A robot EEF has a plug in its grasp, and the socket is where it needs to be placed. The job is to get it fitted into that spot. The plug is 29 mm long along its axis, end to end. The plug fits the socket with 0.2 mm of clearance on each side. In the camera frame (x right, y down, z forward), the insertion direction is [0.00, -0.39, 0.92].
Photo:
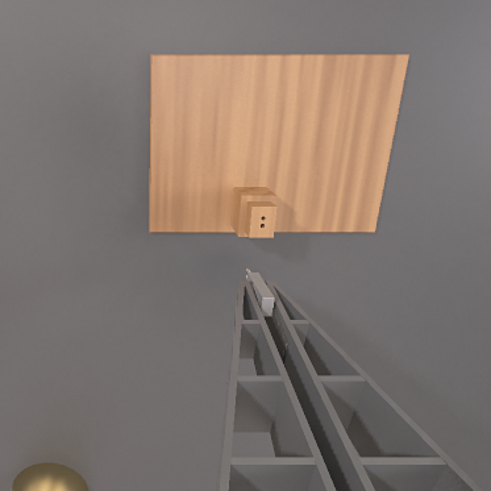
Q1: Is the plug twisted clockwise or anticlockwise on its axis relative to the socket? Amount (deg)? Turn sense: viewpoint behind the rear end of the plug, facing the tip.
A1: Can't tell exactly from this view: somewhere between 4° clockwise and 26° anticlockwise. A closer look or another angle would help.

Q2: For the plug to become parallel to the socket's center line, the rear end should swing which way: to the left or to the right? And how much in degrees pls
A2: 0°

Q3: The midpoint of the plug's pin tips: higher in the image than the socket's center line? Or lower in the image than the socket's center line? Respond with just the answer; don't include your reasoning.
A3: lower

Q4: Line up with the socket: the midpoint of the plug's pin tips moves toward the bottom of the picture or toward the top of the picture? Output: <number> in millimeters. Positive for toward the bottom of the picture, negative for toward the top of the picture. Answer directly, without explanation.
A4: -18

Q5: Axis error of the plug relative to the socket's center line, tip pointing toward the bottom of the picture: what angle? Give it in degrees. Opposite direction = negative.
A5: 0

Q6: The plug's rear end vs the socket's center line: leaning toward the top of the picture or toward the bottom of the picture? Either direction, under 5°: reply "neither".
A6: neither

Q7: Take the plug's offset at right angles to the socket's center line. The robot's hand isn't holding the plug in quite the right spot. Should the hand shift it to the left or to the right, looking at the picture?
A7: It should shift it to the right.
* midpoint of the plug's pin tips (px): (247, 272)
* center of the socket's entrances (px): (262, 222)
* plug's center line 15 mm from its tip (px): (257, 289)
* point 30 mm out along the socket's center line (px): (288, 249)
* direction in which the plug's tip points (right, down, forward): [0.00, -0.39, 0.92]
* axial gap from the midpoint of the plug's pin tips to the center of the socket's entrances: 1 mm
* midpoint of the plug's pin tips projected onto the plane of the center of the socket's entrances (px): (246, 271)
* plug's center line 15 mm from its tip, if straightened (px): (257, 289)
